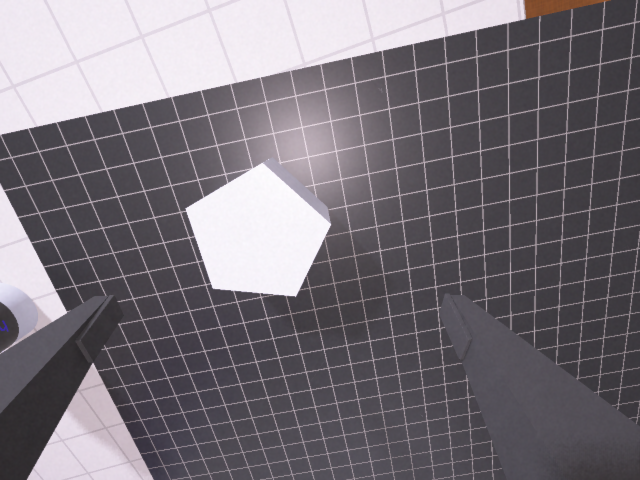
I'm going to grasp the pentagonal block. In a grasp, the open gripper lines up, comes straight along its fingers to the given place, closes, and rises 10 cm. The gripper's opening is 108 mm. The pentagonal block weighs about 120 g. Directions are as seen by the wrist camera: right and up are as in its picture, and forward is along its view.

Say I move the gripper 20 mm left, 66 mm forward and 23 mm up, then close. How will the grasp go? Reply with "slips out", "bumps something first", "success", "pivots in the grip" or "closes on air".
success

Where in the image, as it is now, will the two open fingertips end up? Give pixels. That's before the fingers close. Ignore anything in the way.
(159, 238) and (359, 238)

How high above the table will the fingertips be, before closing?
27 mm
